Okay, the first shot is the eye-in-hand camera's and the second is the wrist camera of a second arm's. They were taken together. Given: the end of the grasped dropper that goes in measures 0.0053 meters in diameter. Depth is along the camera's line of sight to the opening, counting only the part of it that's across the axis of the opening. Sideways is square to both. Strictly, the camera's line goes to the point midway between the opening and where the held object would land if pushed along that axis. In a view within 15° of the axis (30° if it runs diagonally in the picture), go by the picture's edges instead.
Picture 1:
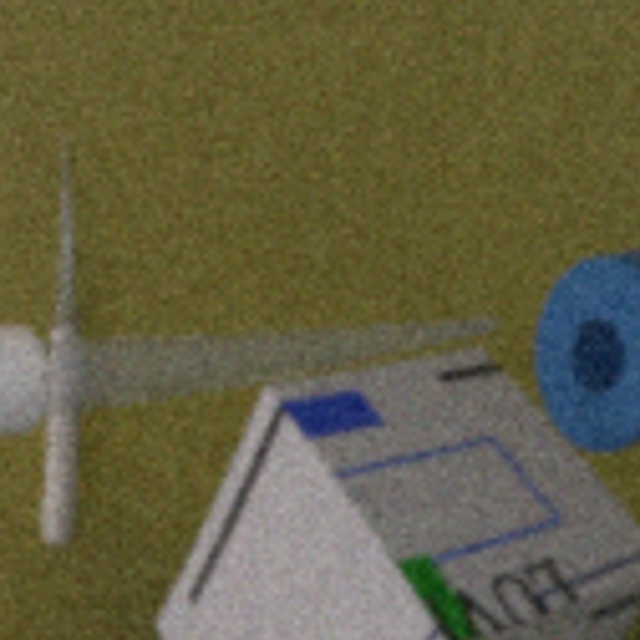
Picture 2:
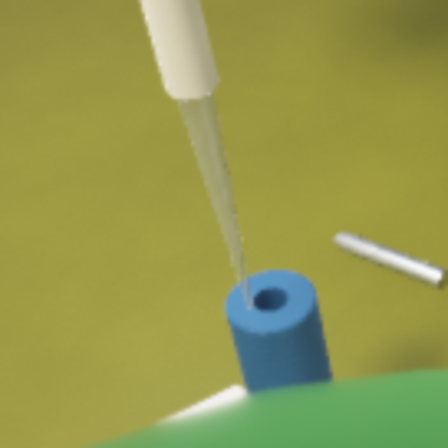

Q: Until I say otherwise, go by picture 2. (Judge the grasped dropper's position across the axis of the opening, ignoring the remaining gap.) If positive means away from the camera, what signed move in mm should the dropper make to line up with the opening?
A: +7 mm

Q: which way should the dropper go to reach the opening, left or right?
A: right

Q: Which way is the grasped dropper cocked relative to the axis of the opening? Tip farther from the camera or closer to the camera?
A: Farther

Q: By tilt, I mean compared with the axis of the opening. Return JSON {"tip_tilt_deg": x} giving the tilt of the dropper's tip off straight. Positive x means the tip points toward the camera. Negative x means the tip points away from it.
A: {"tip_tilt_deg": -2}

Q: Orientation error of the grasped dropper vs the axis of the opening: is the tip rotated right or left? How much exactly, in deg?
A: 1° right
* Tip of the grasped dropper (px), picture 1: [495, 323]
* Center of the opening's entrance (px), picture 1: [597, 356]
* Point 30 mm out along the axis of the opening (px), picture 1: [332, 414]
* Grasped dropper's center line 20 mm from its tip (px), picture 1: [313, 349]
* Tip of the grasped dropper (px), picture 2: [250, 307]
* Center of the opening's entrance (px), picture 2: [270, 299]
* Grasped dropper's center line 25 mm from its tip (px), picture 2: [220, 191]
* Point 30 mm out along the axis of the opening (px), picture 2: [238, 159]
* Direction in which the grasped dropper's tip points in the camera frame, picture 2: [0.06, 0.68, 0.73]
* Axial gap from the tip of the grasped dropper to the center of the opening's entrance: 6 mm
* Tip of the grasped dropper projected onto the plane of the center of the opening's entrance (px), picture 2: [256, 331]
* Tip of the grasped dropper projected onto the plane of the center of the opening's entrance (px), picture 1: [538, 314]

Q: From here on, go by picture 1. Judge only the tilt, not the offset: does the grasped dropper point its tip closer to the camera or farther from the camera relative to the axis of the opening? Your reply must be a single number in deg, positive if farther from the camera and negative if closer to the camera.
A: -2

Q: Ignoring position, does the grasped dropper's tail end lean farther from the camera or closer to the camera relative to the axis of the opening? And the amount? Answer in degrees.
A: 2° farther
